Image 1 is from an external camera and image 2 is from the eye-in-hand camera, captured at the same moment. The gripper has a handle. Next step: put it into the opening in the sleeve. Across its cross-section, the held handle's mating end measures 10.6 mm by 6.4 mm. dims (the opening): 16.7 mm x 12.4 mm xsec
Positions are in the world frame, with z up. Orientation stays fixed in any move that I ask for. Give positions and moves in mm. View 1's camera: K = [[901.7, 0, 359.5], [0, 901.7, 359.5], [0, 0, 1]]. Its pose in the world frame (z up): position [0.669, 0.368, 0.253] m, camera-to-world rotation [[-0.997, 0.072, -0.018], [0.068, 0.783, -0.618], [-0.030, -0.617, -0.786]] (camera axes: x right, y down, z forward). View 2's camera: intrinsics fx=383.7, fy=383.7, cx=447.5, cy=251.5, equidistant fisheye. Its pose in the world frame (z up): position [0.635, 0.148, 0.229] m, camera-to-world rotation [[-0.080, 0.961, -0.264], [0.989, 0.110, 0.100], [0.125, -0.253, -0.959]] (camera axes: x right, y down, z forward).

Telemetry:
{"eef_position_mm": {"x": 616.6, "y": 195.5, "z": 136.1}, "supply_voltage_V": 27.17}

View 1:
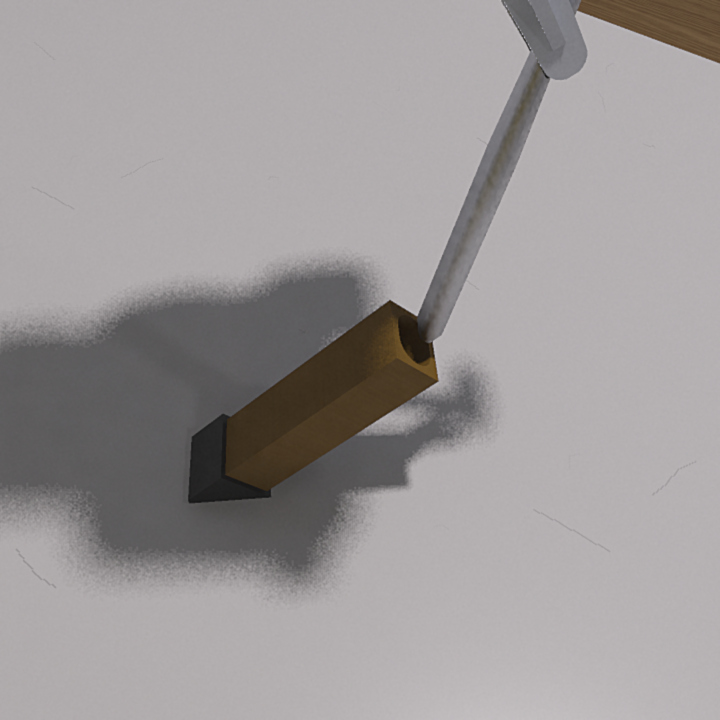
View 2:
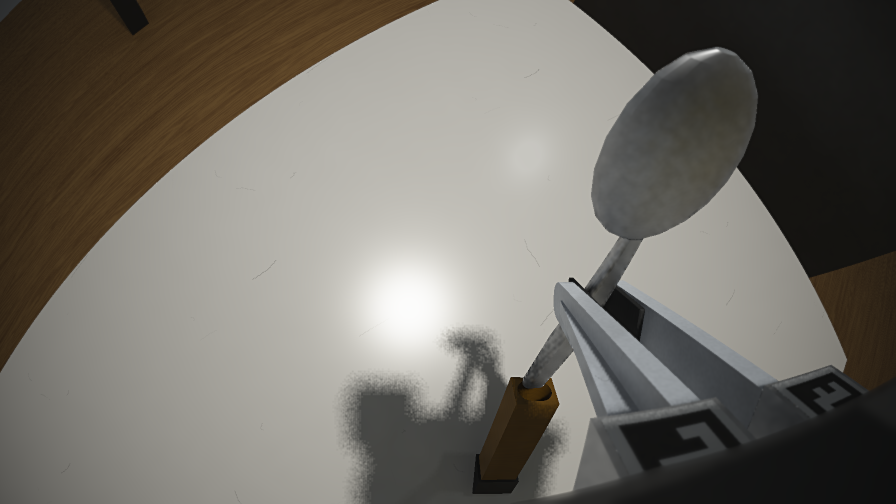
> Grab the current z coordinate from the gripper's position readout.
136.1 mm
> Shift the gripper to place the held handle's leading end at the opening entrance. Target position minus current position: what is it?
{"x": 3.3, "y": 1.6, "z": 0.0}
